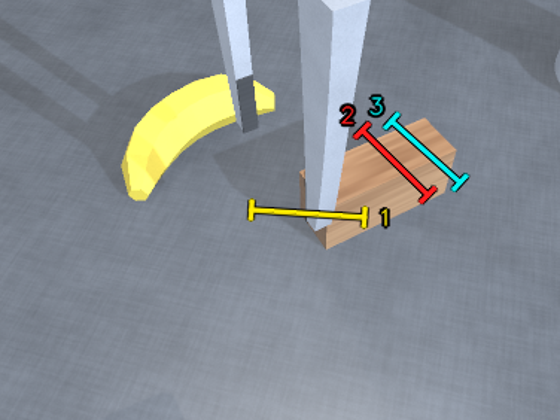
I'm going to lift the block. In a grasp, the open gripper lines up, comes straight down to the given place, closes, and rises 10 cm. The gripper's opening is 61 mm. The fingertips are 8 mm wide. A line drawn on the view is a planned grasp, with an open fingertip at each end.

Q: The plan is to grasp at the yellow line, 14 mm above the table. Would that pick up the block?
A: No.
